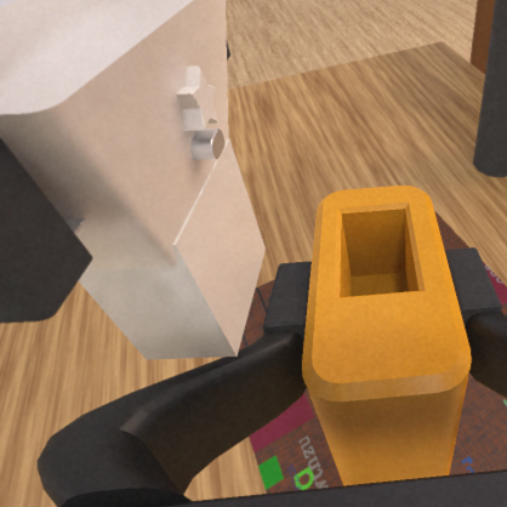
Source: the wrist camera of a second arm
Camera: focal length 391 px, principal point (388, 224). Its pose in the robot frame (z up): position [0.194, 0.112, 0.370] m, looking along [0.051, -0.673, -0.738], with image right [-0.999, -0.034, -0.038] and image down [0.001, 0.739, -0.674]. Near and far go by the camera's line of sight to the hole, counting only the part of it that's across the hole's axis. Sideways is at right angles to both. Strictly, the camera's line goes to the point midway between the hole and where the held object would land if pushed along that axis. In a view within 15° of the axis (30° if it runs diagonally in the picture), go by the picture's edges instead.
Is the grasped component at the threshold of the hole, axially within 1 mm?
yes
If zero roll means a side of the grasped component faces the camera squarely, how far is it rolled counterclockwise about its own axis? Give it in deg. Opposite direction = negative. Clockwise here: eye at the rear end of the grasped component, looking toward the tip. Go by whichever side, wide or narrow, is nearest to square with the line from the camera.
-34.9
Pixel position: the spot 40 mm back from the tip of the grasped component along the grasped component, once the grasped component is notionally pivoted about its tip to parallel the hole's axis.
(95, 80)
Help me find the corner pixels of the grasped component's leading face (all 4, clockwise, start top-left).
(197, 256), (264, 254), (236, 356), (153, 359)
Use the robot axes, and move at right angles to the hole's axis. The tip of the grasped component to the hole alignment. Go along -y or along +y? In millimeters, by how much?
-y, 15 mm
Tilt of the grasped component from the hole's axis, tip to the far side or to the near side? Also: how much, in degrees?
far side, 1.5°
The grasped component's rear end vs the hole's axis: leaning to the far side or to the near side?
near side
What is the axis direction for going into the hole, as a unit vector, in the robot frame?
[-0.01, 0.10, -0.99]
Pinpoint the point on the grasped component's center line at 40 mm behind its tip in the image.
(101, 82)
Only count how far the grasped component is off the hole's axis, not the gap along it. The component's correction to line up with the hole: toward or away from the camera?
Away
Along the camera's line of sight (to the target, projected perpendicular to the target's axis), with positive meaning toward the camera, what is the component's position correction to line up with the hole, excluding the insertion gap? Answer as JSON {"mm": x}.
{"mm": -3}
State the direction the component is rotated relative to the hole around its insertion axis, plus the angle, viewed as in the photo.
clockwise, 2.4°
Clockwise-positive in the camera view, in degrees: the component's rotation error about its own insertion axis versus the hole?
2.4°
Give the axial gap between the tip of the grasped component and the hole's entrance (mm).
1 mm
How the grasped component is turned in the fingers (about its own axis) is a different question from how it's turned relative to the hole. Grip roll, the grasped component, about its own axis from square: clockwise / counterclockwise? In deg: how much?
clockwise, 1.0°
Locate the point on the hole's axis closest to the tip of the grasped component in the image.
(375, 242)
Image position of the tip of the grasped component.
(215, 300)
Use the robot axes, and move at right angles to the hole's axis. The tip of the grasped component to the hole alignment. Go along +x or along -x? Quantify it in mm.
-x, 28 mm
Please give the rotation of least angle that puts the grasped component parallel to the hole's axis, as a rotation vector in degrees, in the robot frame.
[1, 2, 0]
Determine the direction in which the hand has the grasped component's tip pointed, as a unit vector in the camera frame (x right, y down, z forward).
[0.01, 0.73, 0.68]
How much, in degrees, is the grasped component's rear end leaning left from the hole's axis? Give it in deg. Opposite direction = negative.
-1.0
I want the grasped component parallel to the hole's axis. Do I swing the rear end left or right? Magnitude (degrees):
left, 1.0°
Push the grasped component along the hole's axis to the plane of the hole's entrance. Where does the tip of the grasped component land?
(216, 302)
